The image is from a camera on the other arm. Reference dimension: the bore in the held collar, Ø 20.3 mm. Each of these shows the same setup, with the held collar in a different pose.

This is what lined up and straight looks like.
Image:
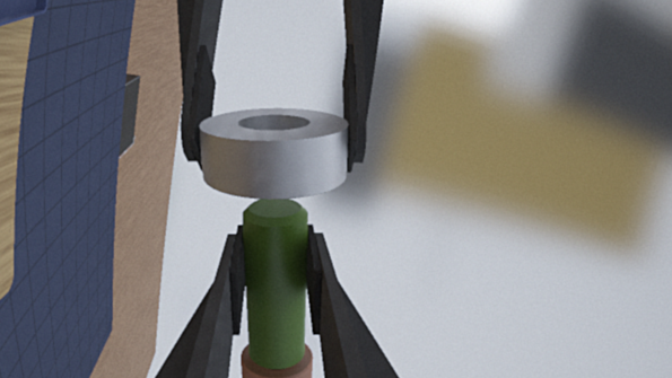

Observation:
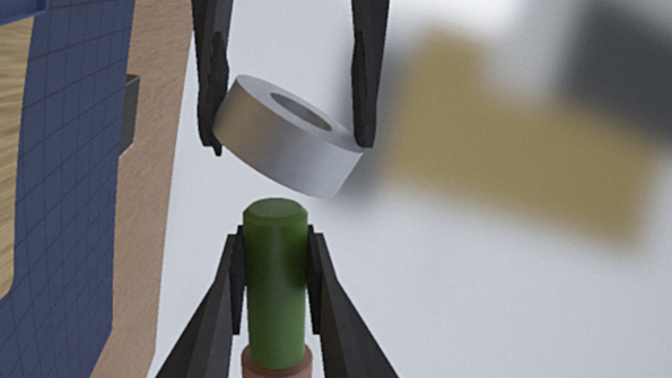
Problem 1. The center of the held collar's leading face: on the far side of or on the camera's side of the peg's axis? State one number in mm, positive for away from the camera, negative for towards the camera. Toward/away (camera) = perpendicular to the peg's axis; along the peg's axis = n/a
2
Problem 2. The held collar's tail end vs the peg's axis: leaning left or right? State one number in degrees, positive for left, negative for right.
-30.2
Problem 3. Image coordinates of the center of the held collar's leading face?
(274, 156)
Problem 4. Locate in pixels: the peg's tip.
(275, 206)
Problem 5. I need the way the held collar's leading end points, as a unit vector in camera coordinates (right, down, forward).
[-0.49, 0.75, 0.44]

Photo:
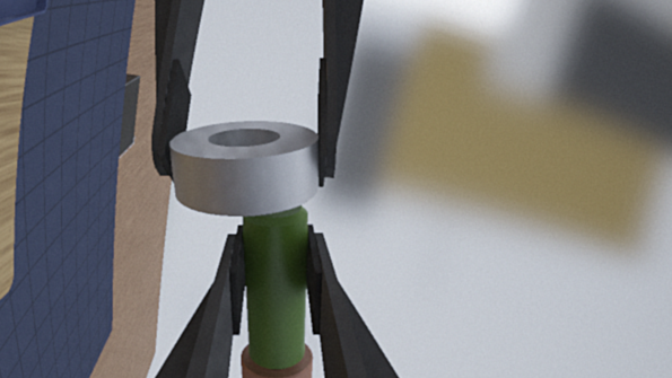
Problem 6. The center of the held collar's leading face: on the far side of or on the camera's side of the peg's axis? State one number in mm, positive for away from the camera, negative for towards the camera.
-1
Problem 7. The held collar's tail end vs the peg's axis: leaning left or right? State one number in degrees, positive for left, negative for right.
0.7
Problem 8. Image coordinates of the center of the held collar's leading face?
(246, 188)
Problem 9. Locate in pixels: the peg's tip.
(275, 206)
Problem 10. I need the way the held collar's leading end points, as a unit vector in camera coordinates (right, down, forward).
[0.03, 0.88, 0.47]

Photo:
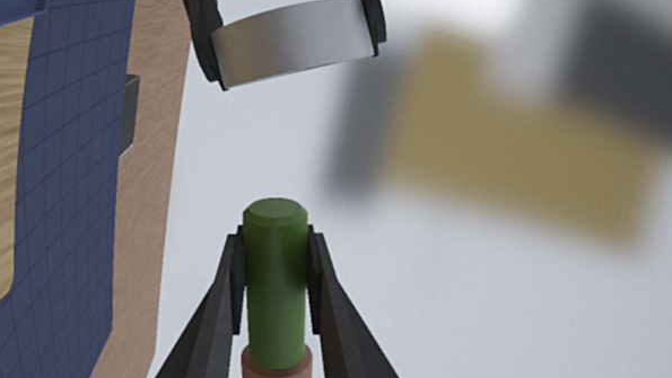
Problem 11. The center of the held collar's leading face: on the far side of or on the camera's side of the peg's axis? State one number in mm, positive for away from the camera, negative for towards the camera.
0
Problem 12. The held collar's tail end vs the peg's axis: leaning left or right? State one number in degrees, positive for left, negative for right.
13.3
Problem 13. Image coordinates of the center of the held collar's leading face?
(299, 71)
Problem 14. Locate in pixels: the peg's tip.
(275, 206)
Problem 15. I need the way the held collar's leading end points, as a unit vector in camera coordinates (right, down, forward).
[0.24, 0.92, 0.32]

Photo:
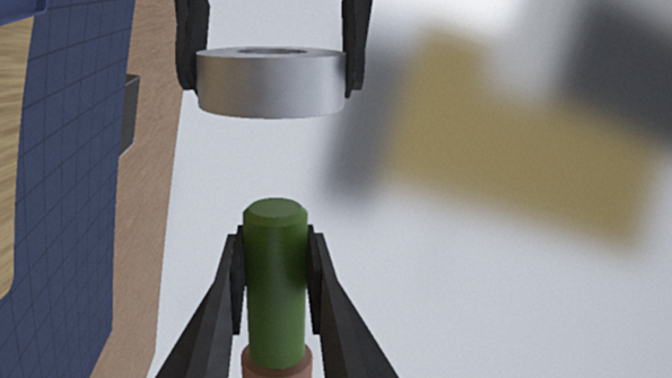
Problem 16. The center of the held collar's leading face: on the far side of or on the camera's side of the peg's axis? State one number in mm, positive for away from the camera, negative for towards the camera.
4
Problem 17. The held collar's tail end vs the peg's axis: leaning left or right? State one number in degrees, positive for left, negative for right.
-1.1
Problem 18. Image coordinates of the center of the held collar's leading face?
(271, 104)
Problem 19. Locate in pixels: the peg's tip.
(275, 206)
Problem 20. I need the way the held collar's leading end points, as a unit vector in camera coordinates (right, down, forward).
[0.00, 0.88, 0.47]
